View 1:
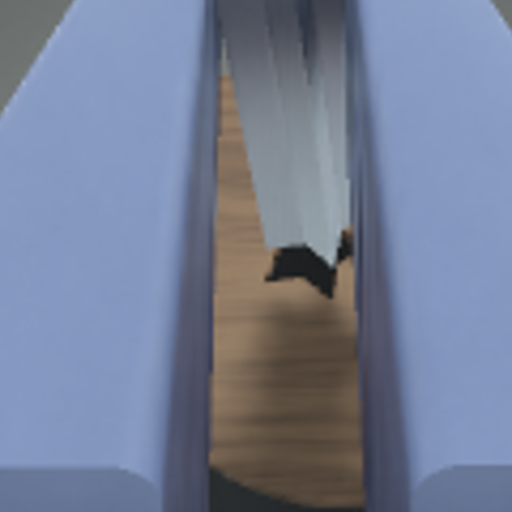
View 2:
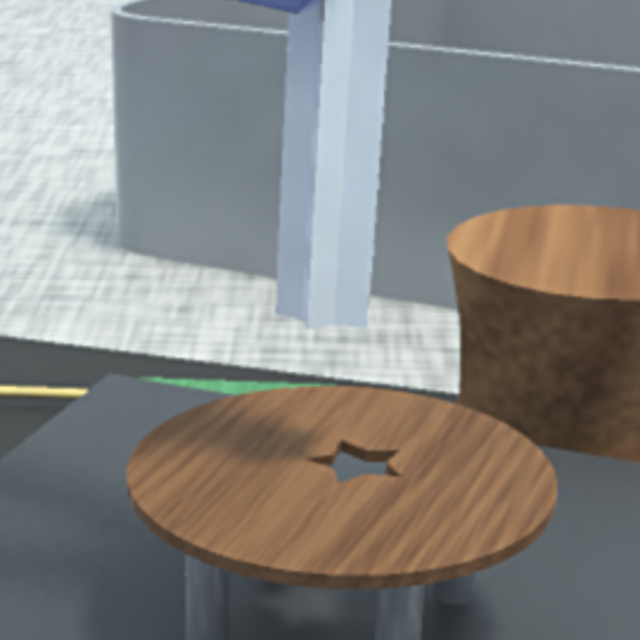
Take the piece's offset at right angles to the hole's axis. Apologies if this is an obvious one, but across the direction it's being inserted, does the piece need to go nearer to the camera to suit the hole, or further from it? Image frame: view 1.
further

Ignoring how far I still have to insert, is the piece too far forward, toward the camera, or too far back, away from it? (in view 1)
It's too far forward.

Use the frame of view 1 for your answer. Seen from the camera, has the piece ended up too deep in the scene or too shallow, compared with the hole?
Too shallow

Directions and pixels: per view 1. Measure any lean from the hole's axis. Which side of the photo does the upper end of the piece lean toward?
The left.
